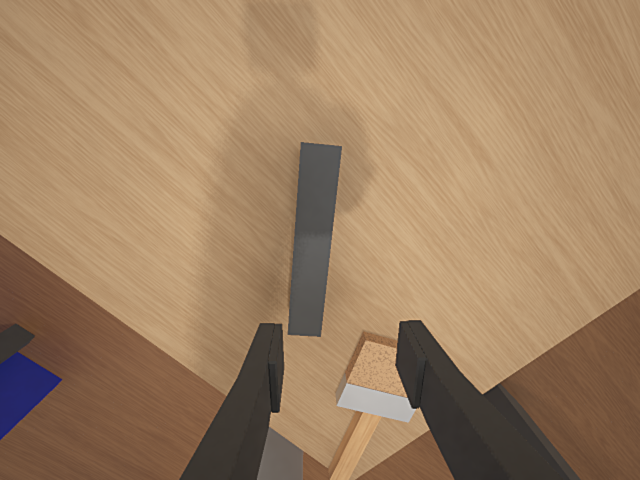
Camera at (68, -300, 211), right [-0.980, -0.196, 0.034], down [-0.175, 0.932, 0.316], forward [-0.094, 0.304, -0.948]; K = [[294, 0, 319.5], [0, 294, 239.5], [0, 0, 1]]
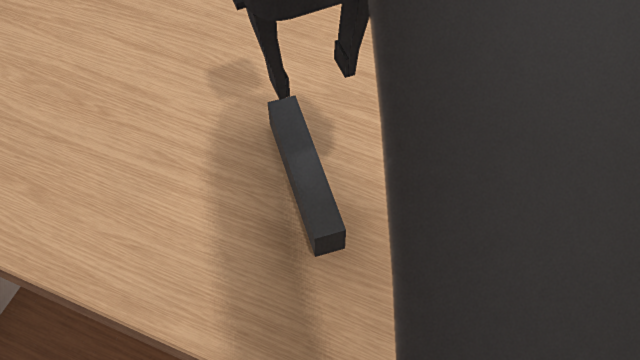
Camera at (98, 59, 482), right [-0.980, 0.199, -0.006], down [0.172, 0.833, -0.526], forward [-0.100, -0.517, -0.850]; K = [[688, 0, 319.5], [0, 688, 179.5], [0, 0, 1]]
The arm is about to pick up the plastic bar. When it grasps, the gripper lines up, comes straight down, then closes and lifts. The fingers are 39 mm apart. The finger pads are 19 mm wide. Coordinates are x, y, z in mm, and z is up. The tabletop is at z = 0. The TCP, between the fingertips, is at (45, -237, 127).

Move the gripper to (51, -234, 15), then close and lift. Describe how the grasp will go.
It's held firmly, and lifts cleanly.

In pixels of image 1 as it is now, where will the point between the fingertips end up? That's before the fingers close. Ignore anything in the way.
(315, 243)

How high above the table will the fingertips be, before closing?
15 mm
